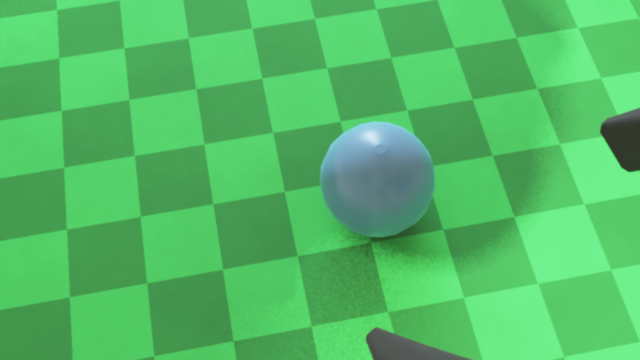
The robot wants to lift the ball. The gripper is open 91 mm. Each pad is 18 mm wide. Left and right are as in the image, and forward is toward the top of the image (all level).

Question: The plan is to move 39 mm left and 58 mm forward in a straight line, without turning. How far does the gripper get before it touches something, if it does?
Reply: All the way
